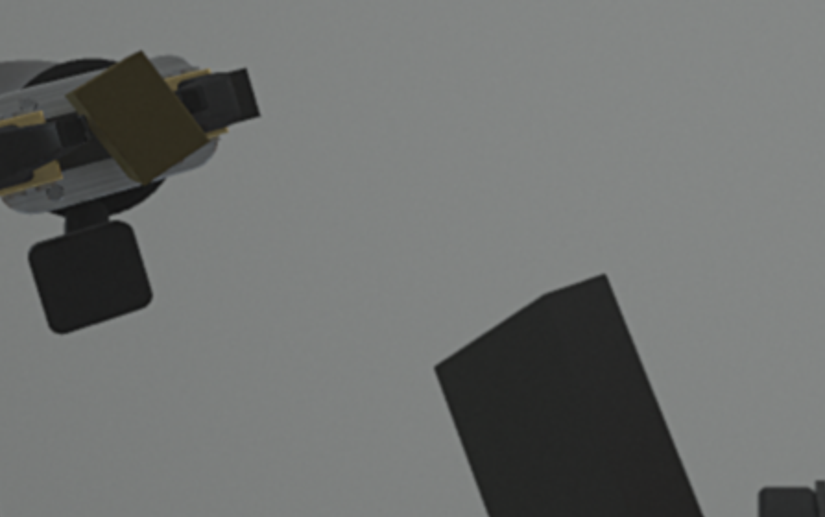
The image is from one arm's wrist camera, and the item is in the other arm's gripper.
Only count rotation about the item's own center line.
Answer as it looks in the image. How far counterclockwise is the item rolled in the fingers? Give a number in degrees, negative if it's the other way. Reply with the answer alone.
+19.4

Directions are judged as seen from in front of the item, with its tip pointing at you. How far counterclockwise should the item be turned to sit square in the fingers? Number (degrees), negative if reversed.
-19.4

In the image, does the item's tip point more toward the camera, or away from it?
Toward
